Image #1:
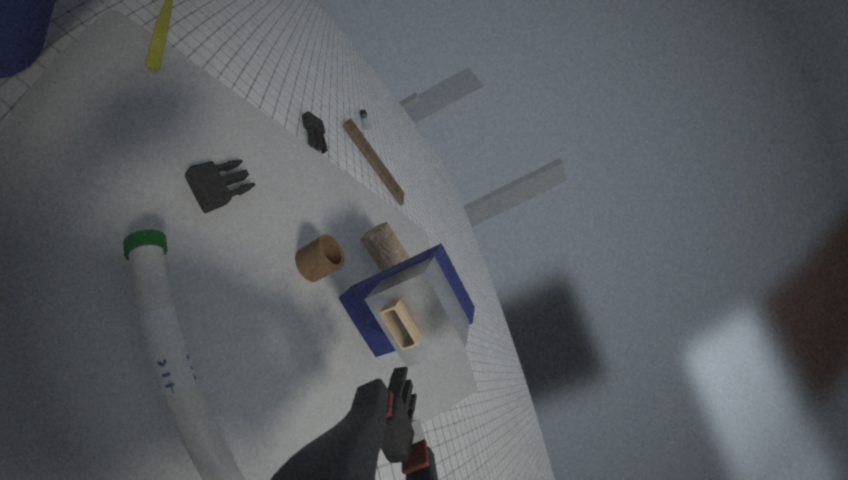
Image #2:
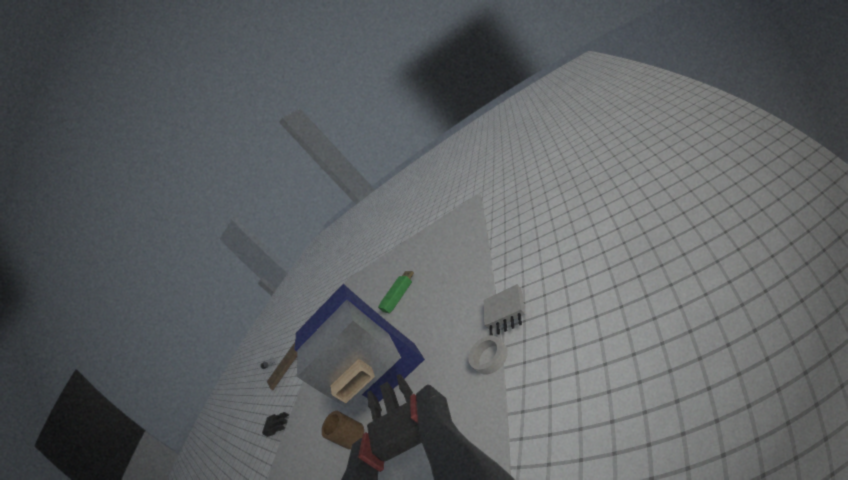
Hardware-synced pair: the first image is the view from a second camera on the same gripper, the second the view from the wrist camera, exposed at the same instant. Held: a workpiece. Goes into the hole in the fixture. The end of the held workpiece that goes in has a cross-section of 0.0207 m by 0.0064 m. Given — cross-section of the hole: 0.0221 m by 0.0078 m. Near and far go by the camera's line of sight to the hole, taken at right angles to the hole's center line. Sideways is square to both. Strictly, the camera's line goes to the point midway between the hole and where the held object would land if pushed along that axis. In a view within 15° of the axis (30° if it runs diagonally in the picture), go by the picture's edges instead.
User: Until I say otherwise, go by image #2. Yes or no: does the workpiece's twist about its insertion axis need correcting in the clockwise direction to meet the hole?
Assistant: No
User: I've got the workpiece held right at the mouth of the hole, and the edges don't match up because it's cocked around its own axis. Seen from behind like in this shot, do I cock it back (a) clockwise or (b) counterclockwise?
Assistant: b
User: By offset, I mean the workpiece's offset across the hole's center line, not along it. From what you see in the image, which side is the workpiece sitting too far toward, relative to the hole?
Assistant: The right
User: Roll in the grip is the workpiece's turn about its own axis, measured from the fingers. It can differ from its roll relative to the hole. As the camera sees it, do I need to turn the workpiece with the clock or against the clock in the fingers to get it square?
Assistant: against
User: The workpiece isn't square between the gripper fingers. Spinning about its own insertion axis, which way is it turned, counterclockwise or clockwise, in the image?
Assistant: clockwise
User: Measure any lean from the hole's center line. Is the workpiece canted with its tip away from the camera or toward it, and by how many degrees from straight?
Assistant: Tip away from the camera, 6°
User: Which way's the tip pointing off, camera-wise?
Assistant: Away from the camera.
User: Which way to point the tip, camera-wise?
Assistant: Toward the camera.
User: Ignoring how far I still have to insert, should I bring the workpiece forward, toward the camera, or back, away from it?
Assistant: I should bring it back.
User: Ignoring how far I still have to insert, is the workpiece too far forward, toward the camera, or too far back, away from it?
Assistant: It's too far forward.
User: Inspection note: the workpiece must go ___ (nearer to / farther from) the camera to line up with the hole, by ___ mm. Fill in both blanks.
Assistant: Farther from, 10 mm
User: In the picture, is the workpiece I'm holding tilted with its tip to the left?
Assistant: No
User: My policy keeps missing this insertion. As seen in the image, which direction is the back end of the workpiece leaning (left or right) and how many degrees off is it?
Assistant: Left, 4 degrees
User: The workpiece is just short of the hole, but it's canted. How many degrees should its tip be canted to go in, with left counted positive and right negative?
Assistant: +4°
